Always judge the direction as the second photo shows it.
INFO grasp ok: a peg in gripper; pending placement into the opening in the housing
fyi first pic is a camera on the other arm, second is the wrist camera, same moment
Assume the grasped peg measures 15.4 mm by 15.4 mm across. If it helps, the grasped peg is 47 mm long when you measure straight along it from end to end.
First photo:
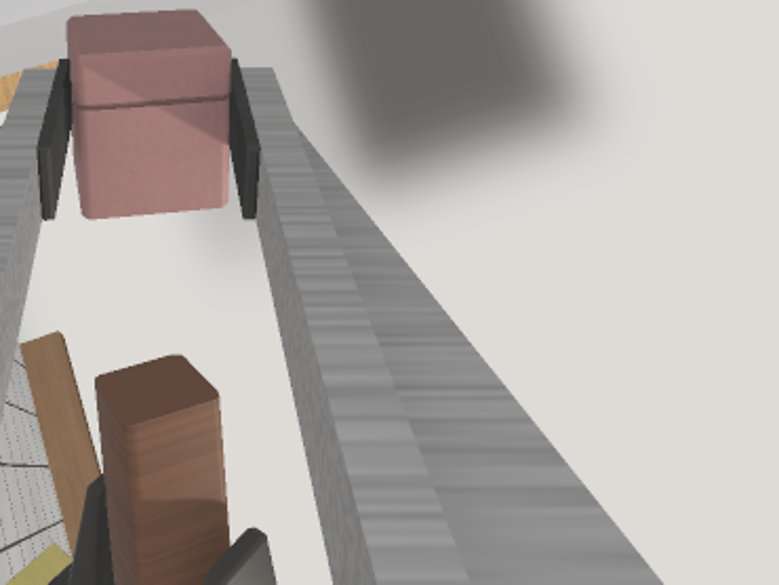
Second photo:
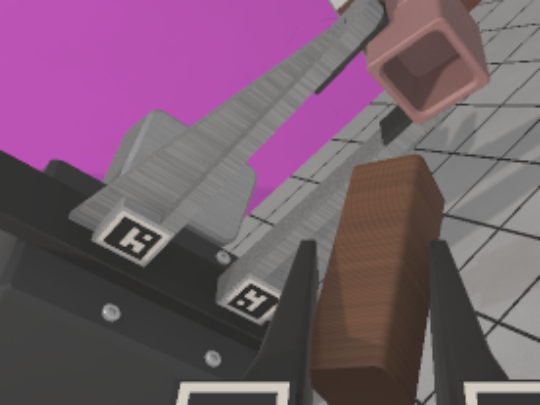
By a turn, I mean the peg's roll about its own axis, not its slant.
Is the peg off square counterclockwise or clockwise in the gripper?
counterclockwise

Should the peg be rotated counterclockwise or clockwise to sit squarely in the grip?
clockwise
